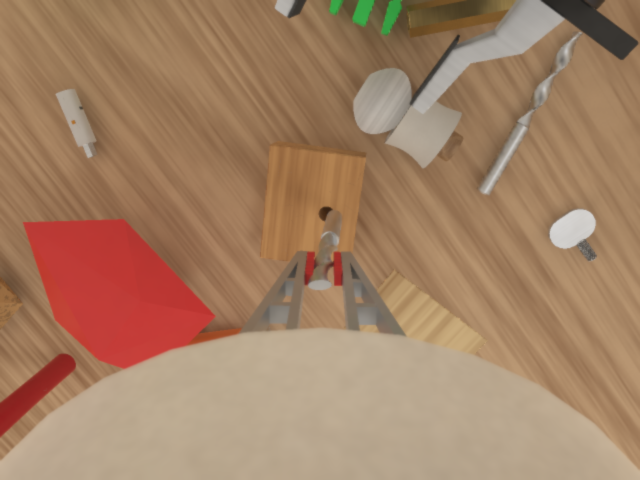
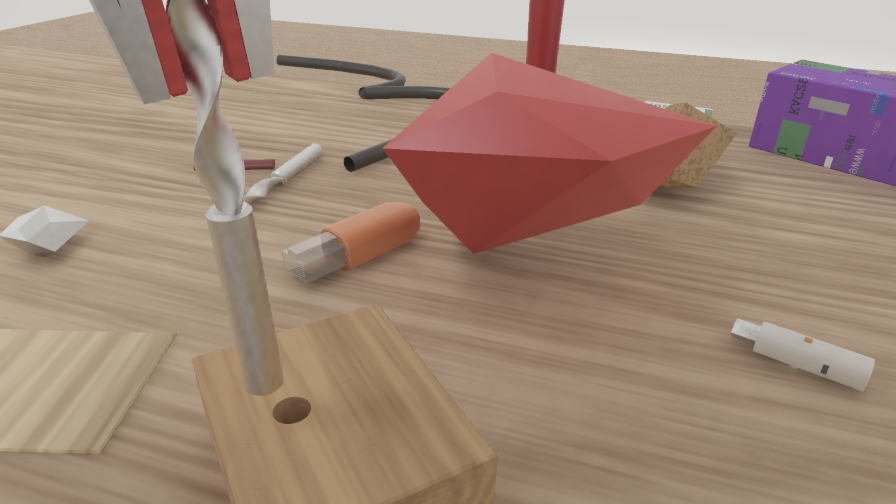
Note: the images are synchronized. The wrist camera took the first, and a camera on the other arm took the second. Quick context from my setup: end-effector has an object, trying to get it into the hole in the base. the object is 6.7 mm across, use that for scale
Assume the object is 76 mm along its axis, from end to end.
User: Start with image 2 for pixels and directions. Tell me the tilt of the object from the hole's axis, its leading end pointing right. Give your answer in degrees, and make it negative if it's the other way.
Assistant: 1
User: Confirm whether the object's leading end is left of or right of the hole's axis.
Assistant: left
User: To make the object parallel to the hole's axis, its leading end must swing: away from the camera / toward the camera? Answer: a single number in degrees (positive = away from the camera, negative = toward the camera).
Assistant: 1
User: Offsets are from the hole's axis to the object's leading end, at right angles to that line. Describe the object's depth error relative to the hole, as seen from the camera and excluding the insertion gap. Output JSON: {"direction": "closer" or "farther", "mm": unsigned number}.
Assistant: {"direction": "closer", "mm": 2}
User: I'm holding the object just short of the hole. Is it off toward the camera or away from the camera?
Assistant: It's off toward the camera.
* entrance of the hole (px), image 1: (326, 214)
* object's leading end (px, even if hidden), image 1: (334, 217)
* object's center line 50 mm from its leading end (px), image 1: (326, 254)
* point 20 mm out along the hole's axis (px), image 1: (322, 224)
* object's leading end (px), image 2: (265, 385)
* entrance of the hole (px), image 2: (291, 410)
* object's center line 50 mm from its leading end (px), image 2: (206, 103)
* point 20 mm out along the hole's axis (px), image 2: (278, 323)
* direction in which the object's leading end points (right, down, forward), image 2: [0.01, 0.87, 0.49]
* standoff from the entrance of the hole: 0.9 cm
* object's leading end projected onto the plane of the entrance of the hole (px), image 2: (271, 421)
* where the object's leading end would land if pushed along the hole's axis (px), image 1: (336, 212)
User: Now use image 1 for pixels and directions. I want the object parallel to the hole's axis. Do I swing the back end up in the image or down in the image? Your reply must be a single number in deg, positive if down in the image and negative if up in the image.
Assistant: -1
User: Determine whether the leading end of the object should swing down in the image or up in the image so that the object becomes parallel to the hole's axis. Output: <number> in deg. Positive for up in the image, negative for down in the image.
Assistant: -1
